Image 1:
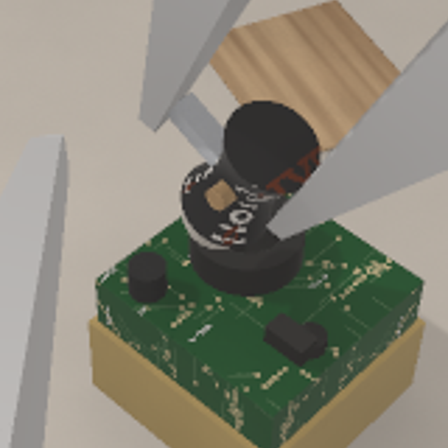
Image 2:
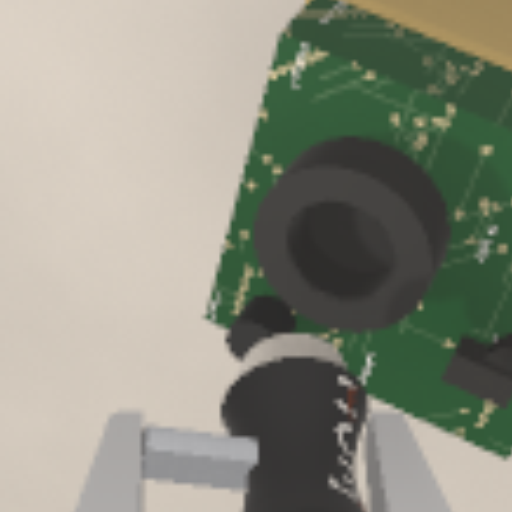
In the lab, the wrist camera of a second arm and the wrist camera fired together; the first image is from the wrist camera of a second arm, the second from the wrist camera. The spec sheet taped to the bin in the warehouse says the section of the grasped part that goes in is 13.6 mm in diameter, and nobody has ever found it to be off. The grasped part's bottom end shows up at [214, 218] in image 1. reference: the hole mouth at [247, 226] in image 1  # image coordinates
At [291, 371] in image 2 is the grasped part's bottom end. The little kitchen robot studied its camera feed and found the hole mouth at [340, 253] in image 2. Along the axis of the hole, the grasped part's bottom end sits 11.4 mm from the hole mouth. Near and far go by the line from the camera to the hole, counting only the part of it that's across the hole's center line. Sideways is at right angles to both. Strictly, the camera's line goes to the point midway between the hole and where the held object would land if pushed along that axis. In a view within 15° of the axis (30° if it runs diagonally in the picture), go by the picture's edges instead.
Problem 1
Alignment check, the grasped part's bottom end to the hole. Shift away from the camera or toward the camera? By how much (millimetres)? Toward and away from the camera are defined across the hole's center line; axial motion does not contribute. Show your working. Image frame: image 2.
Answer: Image 2: tip at [291, 371], hole at [340, 253]
Image 1: tip at [214, 218], hole at [247, 226]
Let g be the gap along the axis, d the offset away from image 2's camera, and s the offset to the right in image 2
s ≈ 3.1 mm
In image 2 it looks 15.4 mm out along the axis: 0.6 g + 0.8 d - 0.01 s = 15.4
In image 1 it looks 1.2 mm out along the axis: 0.69 g - 0.46 d - 0.57 s = 1.2
Solving: g = 11.4 mm, d = 10.7 mm
=> Toward, 10.7 mm
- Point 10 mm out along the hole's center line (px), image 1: [249, 191]
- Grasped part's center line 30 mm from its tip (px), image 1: [271, 147]
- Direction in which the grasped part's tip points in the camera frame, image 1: [-0.35, 0.41, 0.84]
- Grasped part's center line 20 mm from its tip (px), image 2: [300, 491]
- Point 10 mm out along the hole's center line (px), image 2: [311, 295]
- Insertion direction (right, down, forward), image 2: [0.42, -0.63, 0.65]
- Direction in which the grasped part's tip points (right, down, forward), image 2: [0.00, -0.75, 0.66]
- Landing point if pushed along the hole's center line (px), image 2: [323, 321]
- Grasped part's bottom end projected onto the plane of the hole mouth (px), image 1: [213, 258]

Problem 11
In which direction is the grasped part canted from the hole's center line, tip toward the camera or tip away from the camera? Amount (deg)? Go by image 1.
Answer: Away, 17 deg

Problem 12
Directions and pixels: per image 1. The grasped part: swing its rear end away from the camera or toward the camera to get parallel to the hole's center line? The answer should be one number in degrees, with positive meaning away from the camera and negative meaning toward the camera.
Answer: +17
